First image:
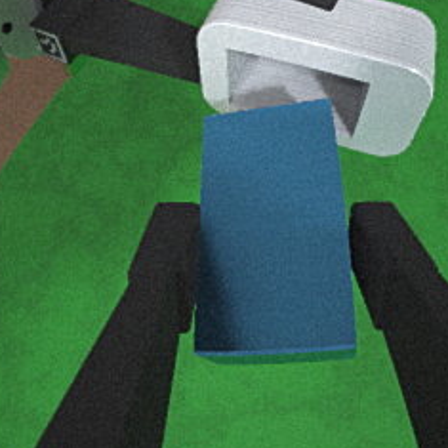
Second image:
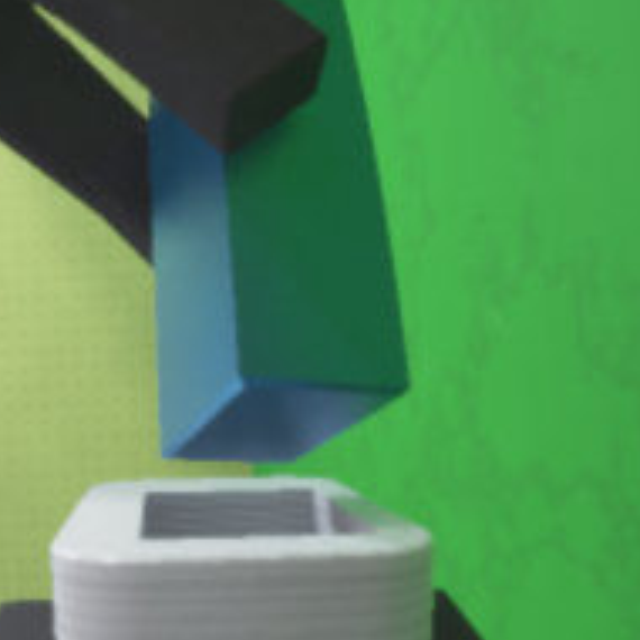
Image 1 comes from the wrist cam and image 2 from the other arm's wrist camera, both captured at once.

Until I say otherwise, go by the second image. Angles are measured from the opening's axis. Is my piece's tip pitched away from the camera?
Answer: No.
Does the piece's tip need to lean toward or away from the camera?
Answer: It needs to lean away from the camera.
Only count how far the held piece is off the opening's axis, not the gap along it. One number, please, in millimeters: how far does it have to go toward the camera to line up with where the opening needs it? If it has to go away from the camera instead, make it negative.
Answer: -2.4 mm
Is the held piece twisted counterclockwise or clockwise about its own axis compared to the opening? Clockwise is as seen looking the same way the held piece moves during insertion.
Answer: counterclockwise
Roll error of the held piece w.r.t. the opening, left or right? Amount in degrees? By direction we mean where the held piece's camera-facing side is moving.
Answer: right, 14°
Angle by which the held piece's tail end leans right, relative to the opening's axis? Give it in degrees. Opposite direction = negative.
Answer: -2
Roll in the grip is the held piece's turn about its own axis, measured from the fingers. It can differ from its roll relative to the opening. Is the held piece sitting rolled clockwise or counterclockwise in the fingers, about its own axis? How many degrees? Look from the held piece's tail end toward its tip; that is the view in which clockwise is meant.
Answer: counterclockwise, 14°
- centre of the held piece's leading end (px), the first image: (273, 126)
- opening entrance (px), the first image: (293, 95)
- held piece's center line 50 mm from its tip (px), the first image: (279, 327)
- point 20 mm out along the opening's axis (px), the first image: (272, 158)
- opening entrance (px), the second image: (242, 509)
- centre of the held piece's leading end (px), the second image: (271, 431)
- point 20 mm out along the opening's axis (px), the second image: (239, 332)
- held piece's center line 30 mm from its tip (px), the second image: (252, 195)
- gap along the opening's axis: 8.9 mm
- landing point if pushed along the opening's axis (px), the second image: (272, 512)
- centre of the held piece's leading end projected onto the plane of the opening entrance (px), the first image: (282, 100)
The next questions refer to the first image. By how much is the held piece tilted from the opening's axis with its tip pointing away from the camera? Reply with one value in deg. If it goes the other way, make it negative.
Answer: 3
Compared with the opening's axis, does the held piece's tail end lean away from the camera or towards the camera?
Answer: towards
